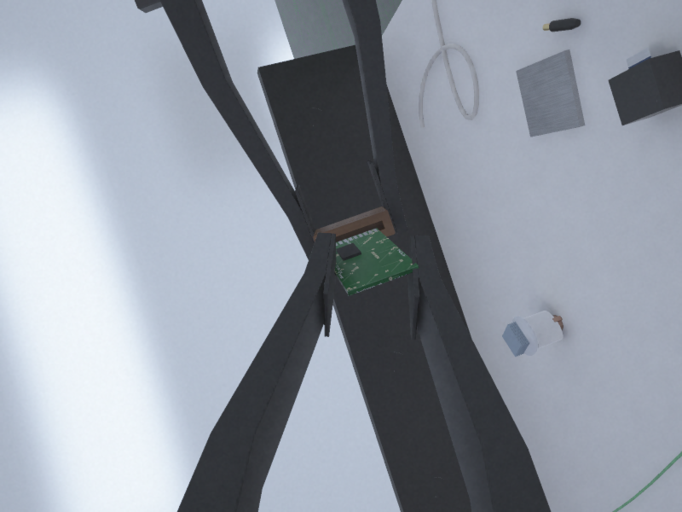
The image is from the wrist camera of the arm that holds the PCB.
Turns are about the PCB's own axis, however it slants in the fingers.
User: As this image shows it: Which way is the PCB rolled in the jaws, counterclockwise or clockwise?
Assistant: counterclockwise
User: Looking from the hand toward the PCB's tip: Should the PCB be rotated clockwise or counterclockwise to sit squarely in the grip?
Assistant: clockwise
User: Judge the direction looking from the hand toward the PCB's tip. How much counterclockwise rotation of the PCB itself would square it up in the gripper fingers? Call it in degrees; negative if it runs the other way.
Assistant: -17
